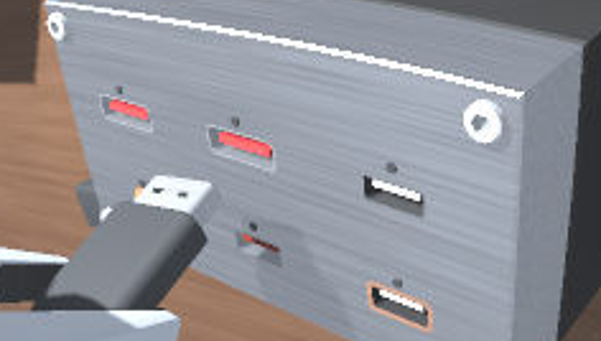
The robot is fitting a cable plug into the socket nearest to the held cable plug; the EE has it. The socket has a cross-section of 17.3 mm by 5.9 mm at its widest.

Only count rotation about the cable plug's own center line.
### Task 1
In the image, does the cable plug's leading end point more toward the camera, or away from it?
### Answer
away
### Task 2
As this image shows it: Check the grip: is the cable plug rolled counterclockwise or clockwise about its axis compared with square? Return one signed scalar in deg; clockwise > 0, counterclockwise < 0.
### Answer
-8.4
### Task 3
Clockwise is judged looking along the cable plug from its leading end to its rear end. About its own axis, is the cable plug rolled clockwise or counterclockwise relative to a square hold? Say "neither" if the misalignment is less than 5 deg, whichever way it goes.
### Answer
clockwise
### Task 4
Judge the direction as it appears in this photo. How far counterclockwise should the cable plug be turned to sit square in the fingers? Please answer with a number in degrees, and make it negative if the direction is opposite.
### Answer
-8.4
